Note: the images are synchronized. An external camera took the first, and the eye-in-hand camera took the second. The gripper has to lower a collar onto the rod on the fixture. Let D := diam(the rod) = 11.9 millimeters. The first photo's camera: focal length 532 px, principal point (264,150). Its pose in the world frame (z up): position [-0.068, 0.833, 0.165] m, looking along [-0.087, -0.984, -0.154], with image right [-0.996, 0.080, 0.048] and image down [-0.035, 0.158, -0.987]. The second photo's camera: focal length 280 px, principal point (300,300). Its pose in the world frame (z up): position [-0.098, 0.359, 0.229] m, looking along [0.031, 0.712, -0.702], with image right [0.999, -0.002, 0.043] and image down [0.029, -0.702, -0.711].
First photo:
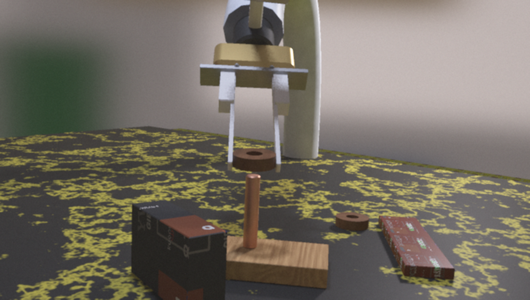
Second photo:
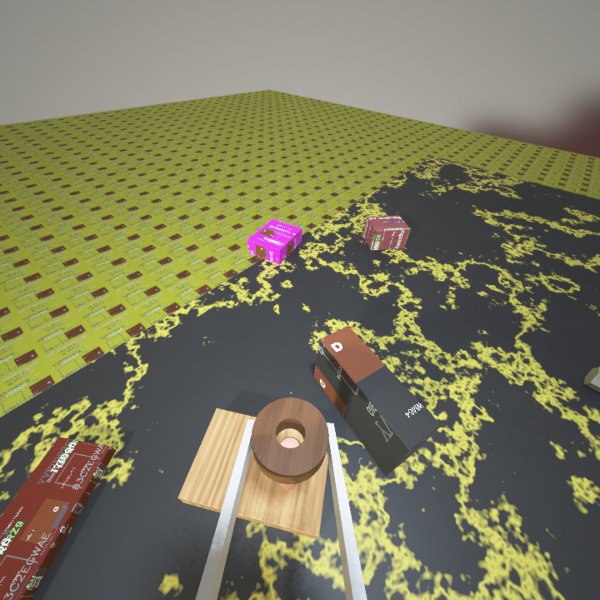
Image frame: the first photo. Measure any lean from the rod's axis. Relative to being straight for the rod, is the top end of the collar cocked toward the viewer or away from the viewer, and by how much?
Toward the viewer, 5.6°
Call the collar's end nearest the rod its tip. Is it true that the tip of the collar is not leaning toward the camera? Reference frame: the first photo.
Yes
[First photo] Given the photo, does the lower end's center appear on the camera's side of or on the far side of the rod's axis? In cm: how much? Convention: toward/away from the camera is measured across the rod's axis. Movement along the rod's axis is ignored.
0.0 cm
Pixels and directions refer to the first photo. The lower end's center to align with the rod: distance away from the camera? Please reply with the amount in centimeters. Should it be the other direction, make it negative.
0.0
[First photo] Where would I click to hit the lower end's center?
(254,165)
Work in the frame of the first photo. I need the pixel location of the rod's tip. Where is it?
(253,175)
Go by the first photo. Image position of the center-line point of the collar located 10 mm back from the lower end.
(254,153)
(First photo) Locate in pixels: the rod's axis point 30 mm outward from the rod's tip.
(254,138)
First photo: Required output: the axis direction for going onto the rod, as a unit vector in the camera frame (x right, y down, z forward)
[-0.05, 0.99, 0.15]
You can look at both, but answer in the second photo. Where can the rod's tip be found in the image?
(290,448)
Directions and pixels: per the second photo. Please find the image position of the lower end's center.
(289,442)
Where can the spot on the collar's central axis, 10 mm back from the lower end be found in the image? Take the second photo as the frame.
(290,432)
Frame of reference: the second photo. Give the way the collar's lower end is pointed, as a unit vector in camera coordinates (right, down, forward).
[-0.06, 0.77, 0.63]
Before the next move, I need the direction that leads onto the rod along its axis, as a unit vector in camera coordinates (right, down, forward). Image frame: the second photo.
[-0.04, 0.71, 0.70]
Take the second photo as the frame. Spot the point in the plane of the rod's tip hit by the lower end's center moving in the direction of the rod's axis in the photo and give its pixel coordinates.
(289,448)
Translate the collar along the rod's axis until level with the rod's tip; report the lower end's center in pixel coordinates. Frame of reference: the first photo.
(253,175)
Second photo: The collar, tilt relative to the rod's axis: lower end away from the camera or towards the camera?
Towards
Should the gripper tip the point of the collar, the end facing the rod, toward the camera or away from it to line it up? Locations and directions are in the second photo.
Away from it
